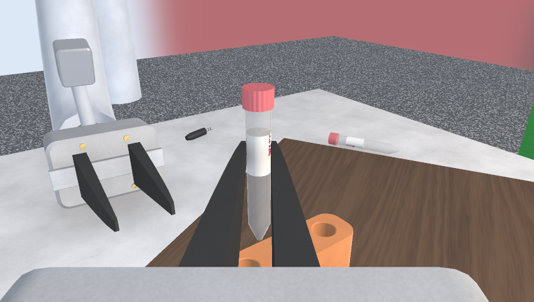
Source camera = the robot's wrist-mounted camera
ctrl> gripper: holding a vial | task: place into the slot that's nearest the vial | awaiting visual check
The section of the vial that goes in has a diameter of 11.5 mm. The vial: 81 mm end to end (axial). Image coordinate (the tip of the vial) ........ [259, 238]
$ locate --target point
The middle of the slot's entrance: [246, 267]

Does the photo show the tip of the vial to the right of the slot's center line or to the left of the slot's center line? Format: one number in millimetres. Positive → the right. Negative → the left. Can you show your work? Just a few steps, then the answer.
Tip at [259, 238], slot at [246, 267]
Gap along the axis ≈ 20.7 mm
Pushed straight in, it lands at [259, 269]
Its miss has a component of 13.3 px to the right
Scale that way ≈ 1.83 px/mm
Offset = 13.3 / 1.83 = 7.3 mm
Final answer: 7.3
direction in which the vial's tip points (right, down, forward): [0.00, 0.91, 0.42]
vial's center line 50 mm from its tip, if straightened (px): [258, 152]
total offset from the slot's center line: 7.6 mm
